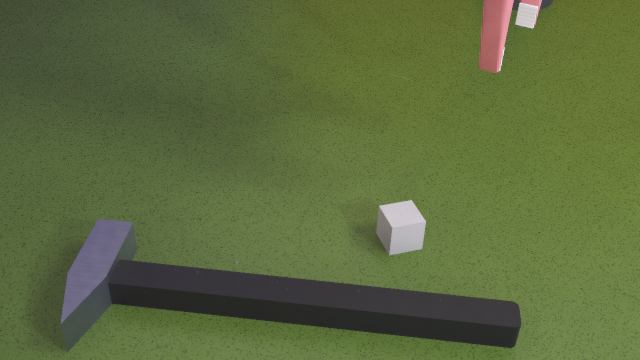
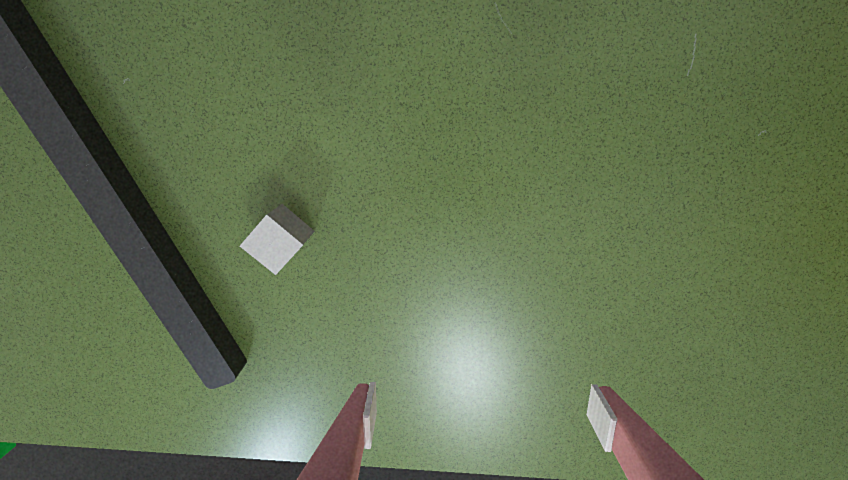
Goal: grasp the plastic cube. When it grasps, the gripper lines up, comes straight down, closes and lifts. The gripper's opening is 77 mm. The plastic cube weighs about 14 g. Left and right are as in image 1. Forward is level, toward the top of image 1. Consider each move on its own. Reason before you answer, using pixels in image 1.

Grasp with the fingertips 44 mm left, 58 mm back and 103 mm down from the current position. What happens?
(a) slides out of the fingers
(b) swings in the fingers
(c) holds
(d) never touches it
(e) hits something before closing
Open fingertips: (417, 239) and (456, 183)
Their height above the table: 12 mm
Way in: a finger hits the plastic cube at (416, 223).
Answer: e

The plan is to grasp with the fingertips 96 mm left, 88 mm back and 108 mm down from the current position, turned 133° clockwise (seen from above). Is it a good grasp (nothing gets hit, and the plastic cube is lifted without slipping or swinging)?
Open fingertips: (350, 207) and (390, 276)
Their height above the table: 7 mm
Way in: clear.
Between the pads: nothing. They close 4 mm to the side of it.
Answer: No

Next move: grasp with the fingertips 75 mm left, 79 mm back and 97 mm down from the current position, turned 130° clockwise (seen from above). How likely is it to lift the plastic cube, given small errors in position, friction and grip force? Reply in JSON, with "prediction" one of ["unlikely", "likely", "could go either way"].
Open fingertips: (376, 187) and (424, 253)
Their height above the table: 19 mm
Way in: clear.
The fingers overlap it by 6 mm from their tips.
Width at the pads: 25 mm
Once gripped, the pads press on it head-on.
Weight: about 14 g
Center of mass: (400, 227), 1 mm horizontally from the middle of where it's gripped
The pads can hold that.
Answer: {"prediction": "likely"}
